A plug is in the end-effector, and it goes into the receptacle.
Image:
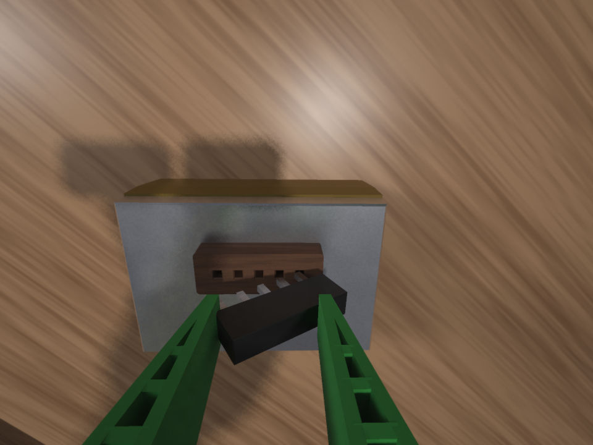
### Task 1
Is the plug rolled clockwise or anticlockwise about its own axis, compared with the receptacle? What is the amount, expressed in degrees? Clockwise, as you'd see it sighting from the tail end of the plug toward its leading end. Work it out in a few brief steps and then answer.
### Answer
Across its leading end, its midline runs from [214, 303] to [299, 273]
Matched to the receptacle, that would run from [214, 303] to [299, 273]
So it's rolled about 0°
Final answer: 0 degrees
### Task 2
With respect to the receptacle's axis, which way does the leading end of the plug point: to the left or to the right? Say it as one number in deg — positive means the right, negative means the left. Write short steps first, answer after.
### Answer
Leading end at [260, 287]
20 mm back along its center line: [290, 319]
If it were straight, that would be at [254, 323]
The difference has a component of 34.8 px to the right
At about 3.25 px/mm, that's 34.8 / 3.25 = 10.7 mm
Its tail end leans asin(10.7 / 20) = 32° that way, so its leading end points to the left
Final answer: -32
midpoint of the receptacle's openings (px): [259, 274]
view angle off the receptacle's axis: 30 degrees
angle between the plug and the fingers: 33 degrees
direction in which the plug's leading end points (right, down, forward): [-0.56, -0.34, 0.76]
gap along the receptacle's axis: 9.4 mm
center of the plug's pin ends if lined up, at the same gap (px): [256, 287]
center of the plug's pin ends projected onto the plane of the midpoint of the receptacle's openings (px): [262, 274]
